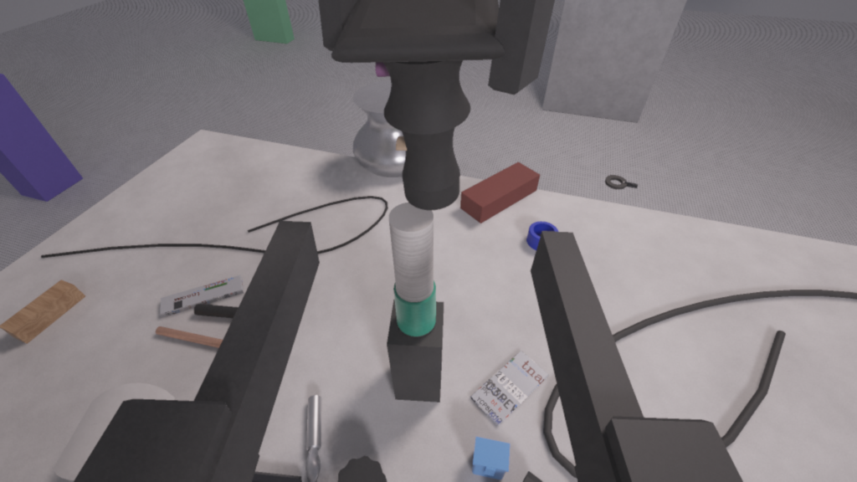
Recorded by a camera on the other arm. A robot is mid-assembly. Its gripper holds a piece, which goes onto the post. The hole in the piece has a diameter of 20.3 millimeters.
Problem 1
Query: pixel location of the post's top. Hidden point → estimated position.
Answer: (411, 216)

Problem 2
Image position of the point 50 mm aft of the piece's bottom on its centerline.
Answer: (425, 90)

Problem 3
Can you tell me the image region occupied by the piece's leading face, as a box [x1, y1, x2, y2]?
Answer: [404, 173, 459, 210]

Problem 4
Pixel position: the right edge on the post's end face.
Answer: (433, 215)

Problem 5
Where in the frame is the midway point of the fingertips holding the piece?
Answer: (424, 65)

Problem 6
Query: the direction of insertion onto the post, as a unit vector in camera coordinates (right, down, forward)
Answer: [0.01, 0.71, 0.71]

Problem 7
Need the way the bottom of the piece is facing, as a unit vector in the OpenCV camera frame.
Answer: [0.05, 0.64, 0.76]

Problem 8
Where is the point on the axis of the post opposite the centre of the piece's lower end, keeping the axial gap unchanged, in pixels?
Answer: (410, 212)

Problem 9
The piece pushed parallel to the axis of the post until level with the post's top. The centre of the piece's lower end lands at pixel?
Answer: (432, 195)

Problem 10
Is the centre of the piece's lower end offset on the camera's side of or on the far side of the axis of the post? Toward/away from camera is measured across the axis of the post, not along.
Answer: Far side

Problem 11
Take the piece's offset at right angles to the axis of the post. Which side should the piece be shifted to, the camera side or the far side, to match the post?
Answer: The camera side, 14.5 mm.

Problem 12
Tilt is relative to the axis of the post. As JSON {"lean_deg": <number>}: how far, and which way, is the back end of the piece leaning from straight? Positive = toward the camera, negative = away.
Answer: {"lean_deg": 5}

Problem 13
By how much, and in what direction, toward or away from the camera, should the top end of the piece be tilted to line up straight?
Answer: 5° away from the camera

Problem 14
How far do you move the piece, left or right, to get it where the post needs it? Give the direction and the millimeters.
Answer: 9.8 mm left

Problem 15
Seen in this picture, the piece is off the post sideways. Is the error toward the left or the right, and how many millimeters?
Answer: Toward the right, 9.8 mm
